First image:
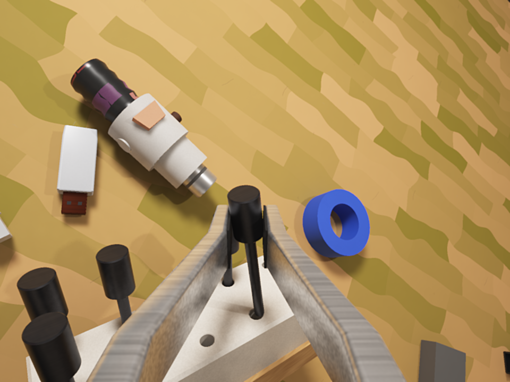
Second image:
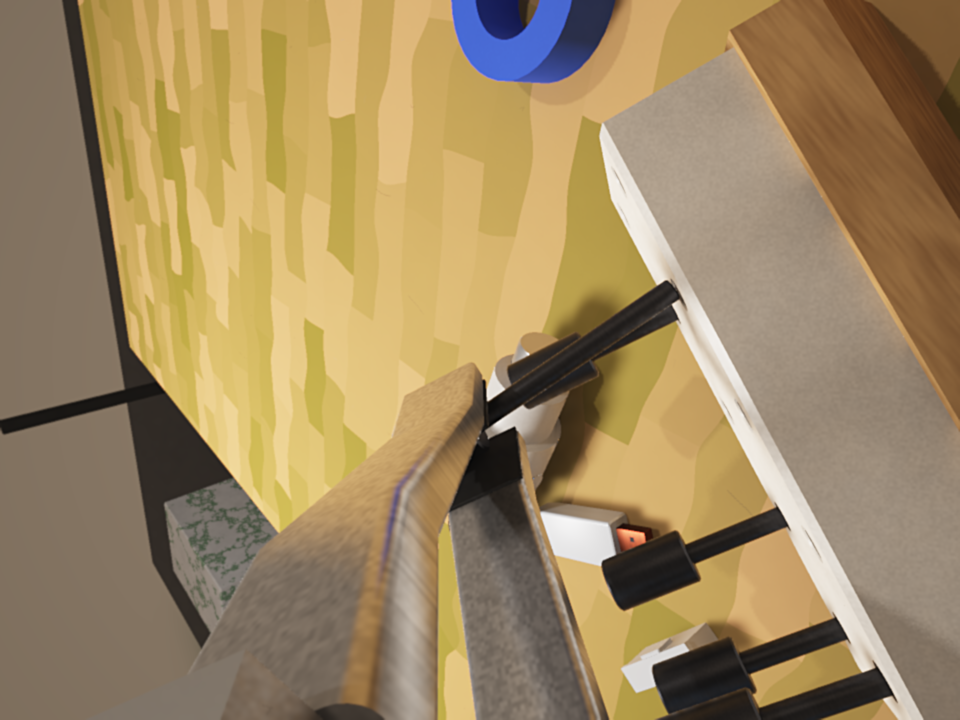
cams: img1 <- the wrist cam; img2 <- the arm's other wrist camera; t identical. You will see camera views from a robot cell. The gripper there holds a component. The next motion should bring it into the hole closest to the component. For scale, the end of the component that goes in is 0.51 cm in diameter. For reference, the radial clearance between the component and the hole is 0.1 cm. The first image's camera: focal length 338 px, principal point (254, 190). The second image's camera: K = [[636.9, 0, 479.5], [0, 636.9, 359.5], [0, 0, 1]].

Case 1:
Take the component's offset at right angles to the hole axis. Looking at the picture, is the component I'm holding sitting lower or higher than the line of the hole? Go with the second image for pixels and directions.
higher
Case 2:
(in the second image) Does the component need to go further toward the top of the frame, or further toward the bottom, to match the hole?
Further toward the bottom
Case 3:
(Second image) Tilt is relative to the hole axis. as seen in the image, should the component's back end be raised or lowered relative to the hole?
it should be raised.
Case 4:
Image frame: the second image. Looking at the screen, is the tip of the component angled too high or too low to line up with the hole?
Too high
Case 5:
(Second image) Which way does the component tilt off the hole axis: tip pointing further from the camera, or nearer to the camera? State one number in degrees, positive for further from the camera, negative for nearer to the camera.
2
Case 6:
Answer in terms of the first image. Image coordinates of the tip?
(259, 312)
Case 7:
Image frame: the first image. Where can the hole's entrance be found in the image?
(256, 313)
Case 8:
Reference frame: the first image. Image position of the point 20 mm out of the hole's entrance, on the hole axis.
(256, 283)
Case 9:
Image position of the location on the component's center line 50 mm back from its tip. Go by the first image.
(249, 237)
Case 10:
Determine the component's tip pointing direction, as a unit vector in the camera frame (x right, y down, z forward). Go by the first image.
[0.09, 0.84, 0.54]
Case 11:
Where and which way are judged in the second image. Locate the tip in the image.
(673, 288)
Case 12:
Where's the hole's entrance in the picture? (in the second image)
(679, 295)
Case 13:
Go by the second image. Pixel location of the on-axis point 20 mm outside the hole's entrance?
(592, 338)
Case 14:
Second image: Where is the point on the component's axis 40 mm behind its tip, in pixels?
(517, 394)
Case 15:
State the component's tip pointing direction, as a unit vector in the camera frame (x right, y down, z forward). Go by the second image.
[0.81, -0.56, -0.17]
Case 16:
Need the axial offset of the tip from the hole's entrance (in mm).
0.5 mm
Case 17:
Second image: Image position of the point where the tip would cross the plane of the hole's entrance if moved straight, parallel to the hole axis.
(675, 287)
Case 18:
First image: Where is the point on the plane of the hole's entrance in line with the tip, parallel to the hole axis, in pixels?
(259, 313)
